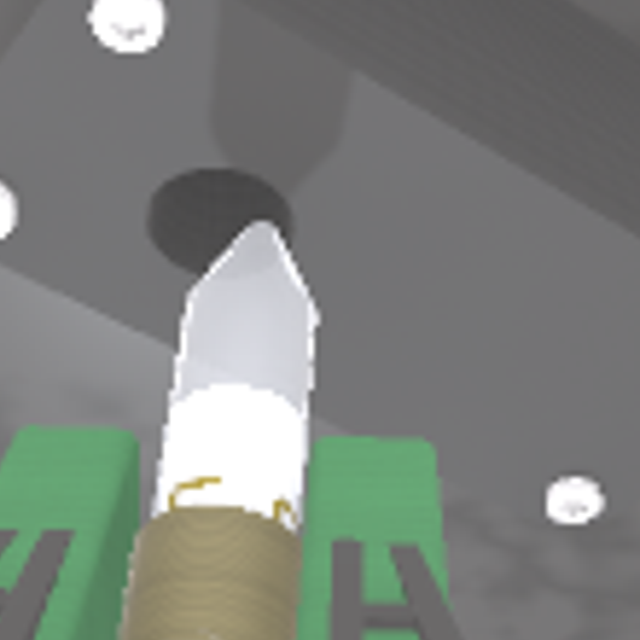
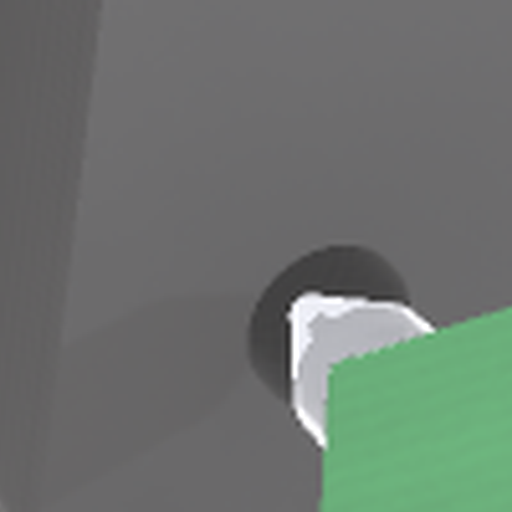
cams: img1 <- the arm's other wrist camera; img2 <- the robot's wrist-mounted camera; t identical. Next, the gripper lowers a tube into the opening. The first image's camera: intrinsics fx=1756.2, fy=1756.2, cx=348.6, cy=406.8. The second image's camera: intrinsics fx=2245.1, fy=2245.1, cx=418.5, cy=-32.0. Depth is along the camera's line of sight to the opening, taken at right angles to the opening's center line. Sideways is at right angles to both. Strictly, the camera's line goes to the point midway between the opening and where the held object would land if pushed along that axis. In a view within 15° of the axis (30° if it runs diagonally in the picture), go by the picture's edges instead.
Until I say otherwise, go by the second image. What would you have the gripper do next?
Shift the tube 3.6 mm to the far side. Then push it straight in.
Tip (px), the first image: (261, 233)
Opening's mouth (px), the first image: (220, 225)
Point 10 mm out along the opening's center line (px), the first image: (211, 313)
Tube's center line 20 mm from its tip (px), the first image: (237, 424)
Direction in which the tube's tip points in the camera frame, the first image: [0.05, -0.76, 0.65]
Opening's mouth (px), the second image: (329, 326)
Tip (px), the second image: (307, 311)
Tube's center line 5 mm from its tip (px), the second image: (338, 345)
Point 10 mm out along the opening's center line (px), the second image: (391, 393)
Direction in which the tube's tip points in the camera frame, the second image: [-0.45, -0.31, 0.83]
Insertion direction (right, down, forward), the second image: [-0.43, -0.30, 0.85]
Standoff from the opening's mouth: 2.0 mm
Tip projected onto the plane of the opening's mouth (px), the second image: (295, 299)
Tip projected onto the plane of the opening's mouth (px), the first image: (263, 216)
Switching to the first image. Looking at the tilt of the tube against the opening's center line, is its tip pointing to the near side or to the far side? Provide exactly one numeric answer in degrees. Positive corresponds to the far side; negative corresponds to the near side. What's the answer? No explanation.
-1
